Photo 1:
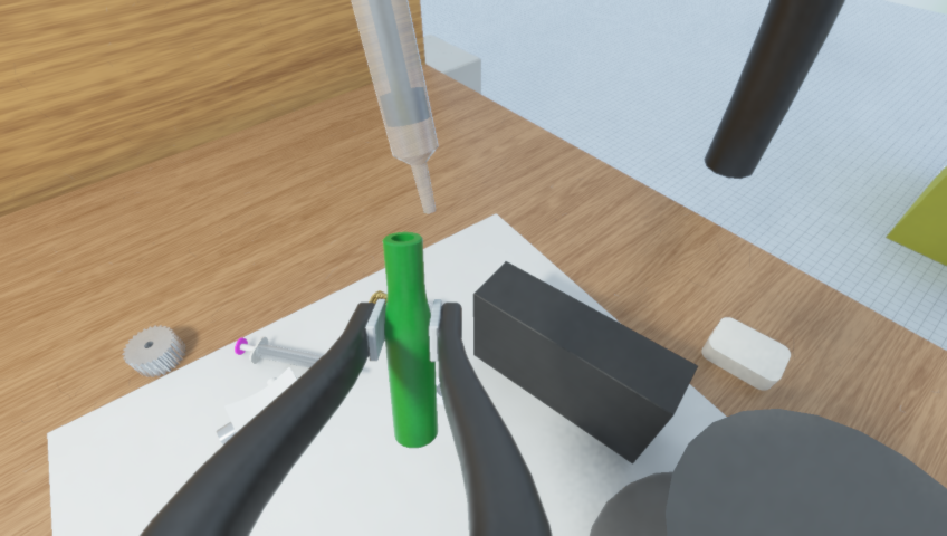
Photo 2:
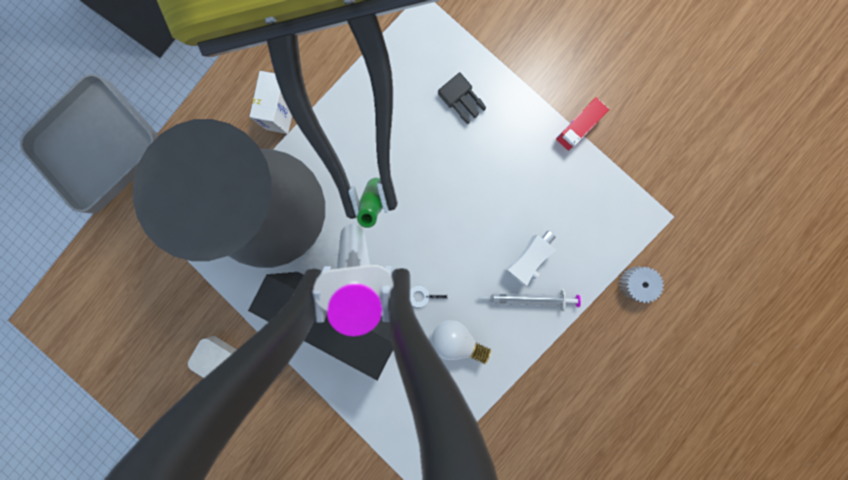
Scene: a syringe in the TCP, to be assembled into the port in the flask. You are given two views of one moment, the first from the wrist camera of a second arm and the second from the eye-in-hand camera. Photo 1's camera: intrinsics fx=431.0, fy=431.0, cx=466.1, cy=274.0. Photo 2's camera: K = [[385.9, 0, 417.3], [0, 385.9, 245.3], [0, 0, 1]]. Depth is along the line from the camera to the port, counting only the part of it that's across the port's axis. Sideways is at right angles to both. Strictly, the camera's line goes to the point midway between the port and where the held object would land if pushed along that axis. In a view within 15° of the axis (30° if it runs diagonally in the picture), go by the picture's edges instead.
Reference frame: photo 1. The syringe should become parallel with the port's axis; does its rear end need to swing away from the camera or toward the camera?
Away
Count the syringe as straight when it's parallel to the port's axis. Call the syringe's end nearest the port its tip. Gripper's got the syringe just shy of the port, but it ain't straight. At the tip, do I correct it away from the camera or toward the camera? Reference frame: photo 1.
Toward
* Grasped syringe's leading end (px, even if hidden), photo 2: (352, 229)
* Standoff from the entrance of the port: 6.4 mm
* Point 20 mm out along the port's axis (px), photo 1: (397, 155)
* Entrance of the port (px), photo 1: (402, 237)
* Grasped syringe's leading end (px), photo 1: (430, 211)
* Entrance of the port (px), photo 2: (366, 218)
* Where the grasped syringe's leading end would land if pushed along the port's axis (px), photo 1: (431, 235)
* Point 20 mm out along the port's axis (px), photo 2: (362, 233)
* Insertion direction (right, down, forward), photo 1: [0.01, 0.91, 0.41]
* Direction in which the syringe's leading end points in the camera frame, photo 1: [0.18, 0.85, 0.50]
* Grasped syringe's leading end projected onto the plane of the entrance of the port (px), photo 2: (354, 224)
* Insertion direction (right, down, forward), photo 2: [-0.02, -0.38, 0.92]
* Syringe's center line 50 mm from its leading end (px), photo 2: (353, 256)
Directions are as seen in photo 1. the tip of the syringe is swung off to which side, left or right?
right
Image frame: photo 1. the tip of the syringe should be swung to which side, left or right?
left
